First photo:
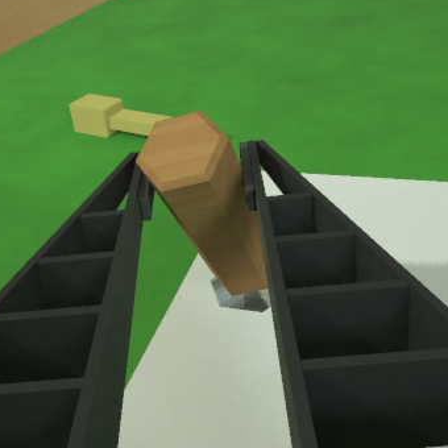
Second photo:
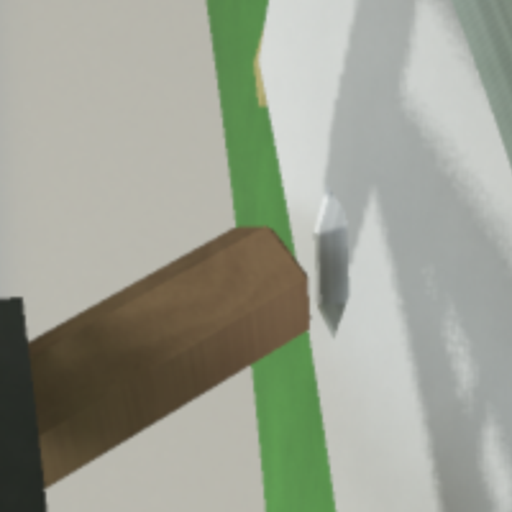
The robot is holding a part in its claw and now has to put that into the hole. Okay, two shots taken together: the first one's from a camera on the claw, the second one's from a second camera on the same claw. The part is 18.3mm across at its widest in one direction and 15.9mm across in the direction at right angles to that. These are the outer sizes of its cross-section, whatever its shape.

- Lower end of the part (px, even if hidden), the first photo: (246, 264)
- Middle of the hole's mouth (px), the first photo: (250, 285)
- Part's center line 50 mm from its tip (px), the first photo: (190, 166)
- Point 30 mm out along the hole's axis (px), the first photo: (241, 185)
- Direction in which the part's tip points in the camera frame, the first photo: [0.27, 0.54, 0.80]
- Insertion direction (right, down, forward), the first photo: [0.11, 0.90, 0.42]
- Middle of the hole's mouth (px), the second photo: (330, 261)
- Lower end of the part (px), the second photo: (278, 273)
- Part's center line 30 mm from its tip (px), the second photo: (103, 375)
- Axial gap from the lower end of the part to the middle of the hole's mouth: 8.0 mm
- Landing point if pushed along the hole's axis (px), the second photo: (332, 273)
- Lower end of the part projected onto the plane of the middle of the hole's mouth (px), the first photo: (248, 289)

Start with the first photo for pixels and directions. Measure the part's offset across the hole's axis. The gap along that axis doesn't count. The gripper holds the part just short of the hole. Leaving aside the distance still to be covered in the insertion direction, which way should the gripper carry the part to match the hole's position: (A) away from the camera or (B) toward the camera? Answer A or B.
A

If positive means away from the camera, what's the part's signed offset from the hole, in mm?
-1.9 mm

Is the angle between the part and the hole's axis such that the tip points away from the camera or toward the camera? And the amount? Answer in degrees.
Away, 30°

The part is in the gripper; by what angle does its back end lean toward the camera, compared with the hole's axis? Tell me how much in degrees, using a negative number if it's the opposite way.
+30

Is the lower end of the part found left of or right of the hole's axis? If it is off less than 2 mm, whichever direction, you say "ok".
ok

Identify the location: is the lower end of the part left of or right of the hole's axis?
Left

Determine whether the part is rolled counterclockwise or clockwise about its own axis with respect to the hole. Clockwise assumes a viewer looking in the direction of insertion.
Counterclockwise

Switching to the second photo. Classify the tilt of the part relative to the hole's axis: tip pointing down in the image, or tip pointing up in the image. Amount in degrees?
Up, 26°

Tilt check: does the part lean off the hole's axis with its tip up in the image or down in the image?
Up
